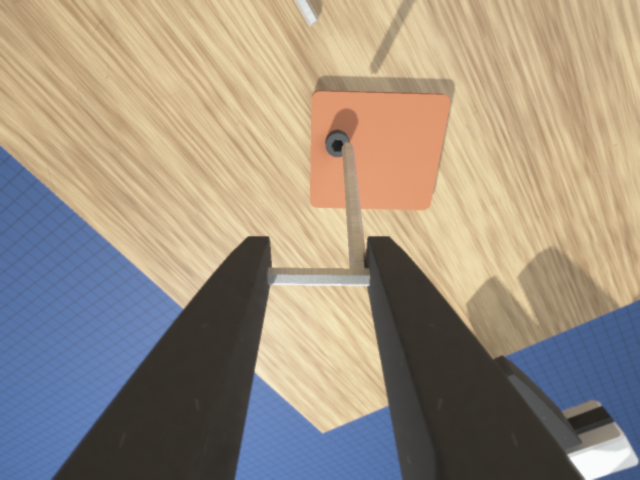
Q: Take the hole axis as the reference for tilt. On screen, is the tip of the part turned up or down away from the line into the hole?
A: up
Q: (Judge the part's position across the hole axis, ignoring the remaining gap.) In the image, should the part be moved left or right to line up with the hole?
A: Left
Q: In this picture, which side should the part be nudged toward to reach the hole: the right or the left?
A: It should be nudged toward the left.
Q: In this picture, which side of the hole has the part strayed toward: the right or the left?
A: It has strayed toward the right.
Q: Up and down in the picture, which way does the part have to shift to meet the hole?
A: Down
